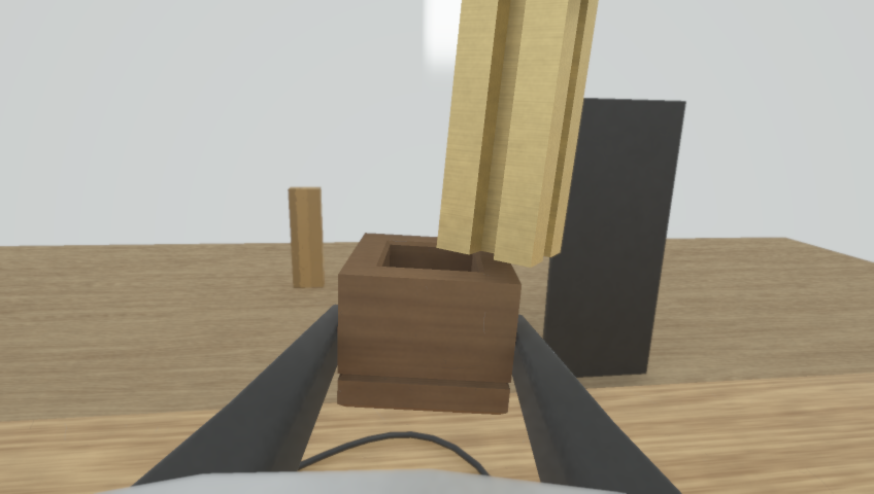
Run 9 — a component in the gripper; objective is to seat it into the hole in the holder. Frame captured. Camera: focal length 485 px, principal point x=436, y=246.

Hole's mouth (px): x=431, y=254
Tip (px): x=500, y=250
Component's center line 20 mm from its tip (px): x=512, y=154
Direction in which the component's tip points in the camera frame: [-0.10, 0.97, 0.20]
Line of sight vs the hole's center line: 74 deg
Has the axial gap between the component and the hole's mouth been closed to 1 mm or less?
No
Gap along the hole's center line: 3.5 mm
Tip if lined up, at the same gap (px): x=432, y=239
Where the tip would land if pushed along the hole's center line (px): x=499, y=266
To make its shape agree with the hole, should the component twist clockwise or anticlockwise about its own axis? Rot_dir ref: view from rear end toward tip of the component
Anticlockwise
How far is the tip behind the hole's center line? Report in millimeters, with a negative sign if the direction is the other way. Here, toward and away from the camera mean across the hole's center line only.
-4.9
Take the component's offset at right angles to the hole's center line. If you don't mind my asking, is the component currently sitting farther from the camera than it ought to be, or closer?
closer
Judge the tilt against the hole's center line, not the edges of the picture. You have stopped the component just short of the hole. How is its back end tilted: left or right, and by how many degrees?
Right, 2°
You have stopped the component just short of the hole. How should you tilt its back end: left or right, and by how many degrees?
Left, 2°
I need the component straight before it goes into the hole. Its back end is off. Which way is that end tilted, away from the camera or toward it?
Away from the camera.
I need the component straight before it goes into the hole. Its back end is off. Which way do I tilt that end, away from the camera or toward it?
Toward the camera.
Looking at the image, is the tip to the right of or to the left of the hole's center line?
Right
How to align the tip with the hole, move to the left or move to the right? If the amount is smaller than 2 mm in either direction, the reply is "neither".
Left
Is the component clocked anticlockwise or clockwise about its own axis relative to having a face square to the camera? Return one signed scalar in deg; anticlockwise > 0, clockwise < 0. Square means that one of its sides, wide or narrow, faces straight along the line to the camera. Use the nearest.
-21
